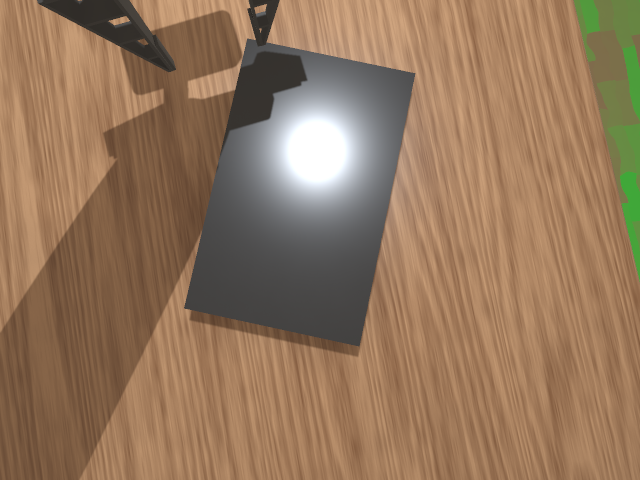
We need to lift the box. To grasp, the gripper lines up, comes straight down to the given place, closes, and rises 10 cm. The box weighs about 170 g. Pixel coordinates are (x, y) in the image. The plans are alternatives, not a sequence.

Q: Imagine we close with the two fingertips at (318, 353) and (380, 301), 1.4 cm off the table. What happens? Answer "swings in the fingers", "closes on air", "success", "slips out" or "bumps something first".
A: slips out

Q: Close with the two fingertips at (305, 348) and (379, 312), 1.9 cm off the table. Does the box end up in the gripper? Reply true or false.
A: false
